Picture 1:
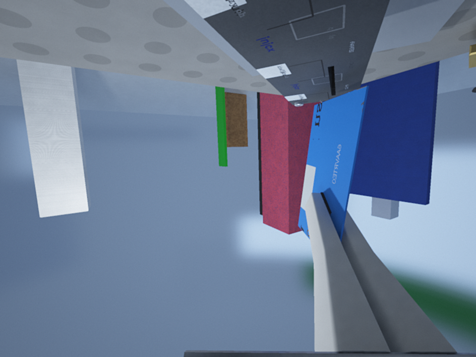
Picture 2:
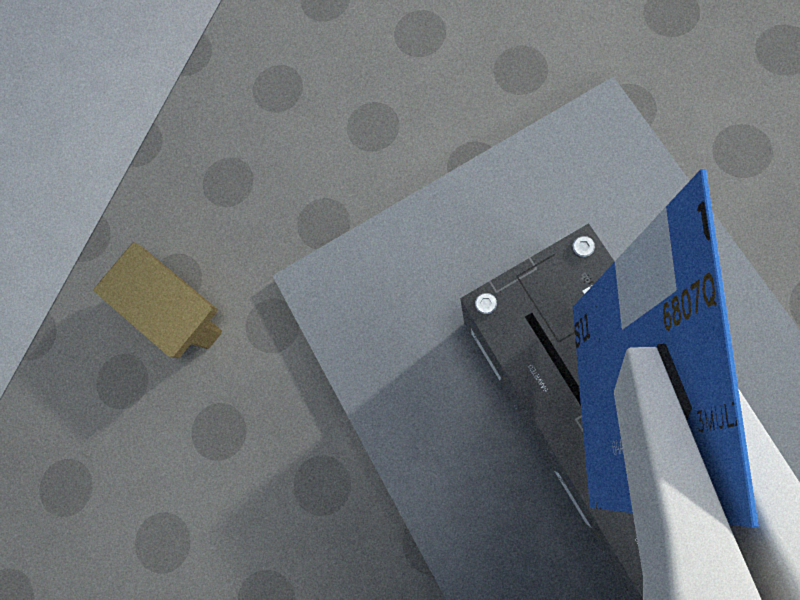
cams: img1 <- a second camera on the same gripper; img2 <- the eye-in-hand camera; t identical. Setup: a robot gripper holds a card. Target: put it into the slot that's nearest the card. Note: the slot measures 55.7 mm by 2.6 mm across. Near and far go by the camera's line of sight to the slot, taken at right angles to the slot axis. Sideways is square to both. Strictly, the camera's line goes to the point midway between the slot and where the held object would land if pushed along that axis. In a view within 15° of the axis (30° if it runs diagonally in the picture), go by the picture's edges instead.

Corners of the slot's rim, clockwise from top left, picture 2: (524, 316), (532, 312), (641, 485), (633, 489)
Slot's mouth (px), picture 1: (332, 84)
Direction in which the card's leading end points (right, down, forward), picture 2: [0.01, 0.27, 0.96]
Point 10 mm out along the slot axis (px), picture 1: (332, 102)
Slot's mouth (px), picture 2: (581, 398)
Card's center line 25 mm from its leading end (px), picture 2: (608, 391)
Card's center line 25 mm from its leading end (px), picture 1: (328, 143)
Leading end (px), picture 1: (335, 97)
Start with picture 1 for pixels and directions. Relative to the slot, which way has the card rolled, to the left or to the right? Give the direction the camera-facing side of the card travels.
Right
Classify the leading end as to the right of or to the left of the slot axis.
Right
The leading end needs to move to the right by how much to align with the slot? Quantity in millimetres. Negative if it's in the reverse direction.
-1.6
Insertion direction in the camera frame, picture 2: [0.12, 0.20, 0.97]
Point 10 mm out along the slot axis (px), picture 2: (586, 395)
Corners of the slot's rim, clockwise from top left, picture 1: (327, 66), (334, 65), (335, 95), (331, 95)
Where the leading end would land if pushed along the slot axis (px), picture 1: (335, 82)
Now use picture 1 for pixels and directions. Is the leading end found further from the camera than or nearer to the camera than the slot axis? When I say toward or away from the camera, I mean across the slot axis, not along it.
Nearer
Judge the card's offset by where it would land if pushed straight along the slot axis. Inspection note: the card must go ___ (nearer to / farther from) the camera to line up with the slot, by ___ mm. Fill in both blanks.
Farther from, 1.3 mm
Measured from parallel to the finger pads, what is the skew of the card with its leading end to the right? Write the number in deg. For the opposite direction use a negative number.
0
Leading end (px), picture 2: (582, 403)
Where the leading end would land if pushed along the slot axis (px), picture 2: (578, 404)
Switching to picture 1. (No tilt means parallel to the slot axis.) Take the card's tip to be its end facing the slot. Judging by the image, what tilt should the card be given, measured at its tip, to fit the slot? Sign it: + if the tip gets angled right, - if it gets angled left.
-7°
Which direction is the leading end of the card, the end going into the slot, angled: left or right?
right
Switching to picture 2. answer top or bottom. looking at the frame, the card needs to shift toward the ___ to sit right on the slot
top
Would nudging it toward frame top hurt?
No
